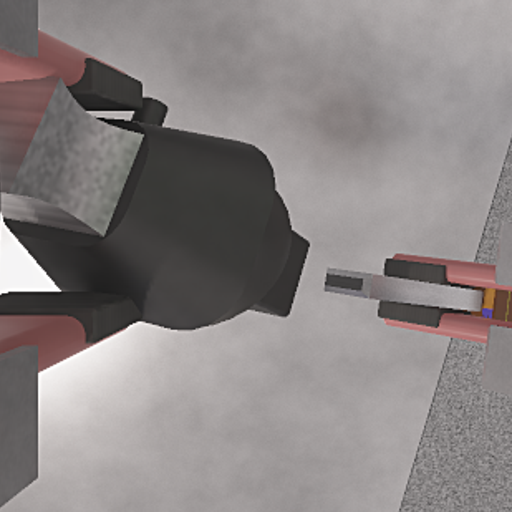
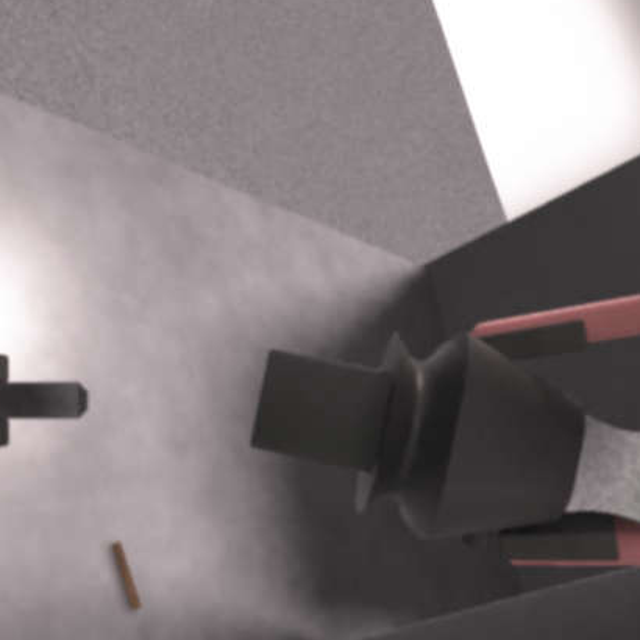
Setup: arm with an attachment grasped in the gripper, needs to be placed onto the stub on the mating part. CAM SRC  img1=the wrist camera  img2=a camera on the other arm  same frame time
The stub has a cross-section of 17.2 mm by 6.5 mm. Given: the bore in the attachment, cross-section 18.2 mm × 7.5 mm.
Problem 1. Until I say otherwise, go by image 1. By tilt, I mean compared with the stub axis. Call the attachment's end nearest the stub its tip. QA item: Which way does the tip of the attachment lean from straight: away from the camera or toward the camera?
The tip leans 19° away from the camera.
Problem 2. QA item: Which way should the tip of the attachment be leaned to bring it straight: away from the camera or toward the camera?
The tip should be leaned 19° toward the camera.
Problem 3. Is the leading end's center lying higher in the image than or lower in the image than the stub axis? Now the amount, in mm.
0 mm
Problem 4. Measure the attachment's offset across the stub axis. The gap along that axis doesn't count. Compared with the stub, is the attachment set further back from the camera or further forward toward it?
Further forward
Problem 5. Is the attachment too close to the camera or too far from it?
Too close
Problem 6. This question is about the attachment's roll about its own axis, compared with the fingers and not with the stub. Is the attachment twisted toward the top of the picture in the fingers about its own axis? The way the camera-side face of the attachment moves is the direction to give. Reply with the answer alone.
no
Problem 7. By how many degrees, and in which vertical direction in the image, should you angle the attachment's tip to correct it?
11° up
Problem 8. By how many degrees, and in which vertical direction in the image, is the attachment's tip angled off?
11° down
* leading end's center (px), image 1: (247, 269)
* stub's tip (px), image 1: (343, 282)
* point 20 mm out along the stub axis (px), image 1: (287, 274)
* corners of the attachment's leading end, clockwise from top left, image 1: (209, 224), (311, 241), (288, 318), (185, 295)
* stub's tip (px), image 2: (90, 400)
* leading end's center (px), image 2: (266, 400)
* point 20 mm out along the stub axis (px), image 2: (195, 400)
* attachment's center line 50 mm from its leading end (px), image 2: (529, 454)
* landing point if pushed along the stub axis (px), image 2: (89, 400)
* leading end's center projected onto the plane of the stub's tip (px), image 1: (348, 282)
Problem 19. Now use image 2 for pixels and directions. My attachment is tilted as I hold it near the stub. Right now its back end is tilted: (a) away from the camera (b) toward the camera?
b
